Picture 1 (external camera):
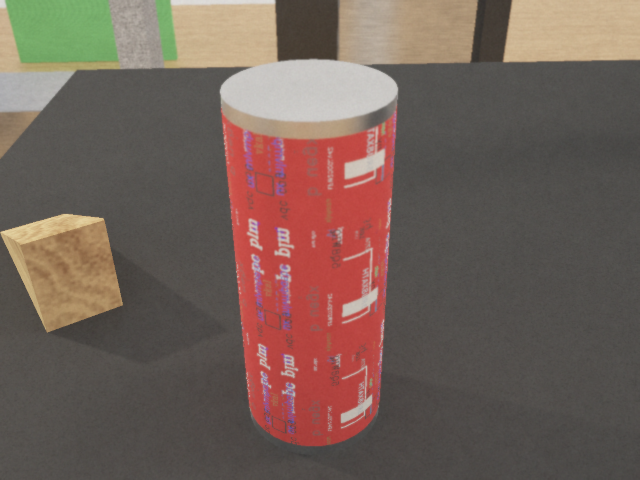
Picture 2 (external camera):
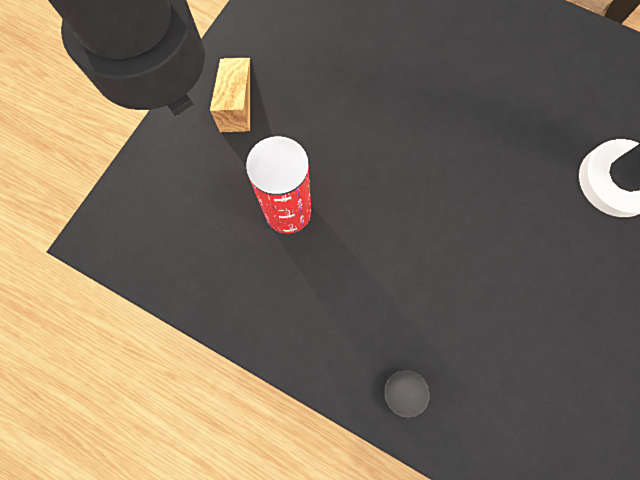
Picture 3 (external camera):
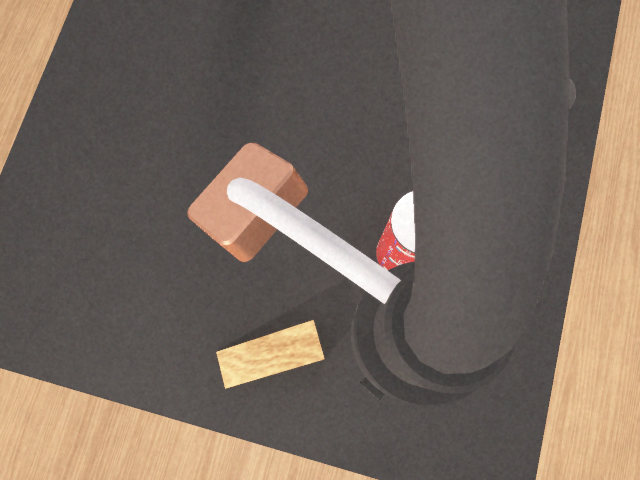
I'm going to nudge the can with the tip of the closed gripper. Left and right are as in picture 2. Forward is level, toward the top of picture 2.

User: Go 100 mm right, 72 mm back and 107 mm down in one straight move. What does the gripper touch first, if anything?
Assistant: The can
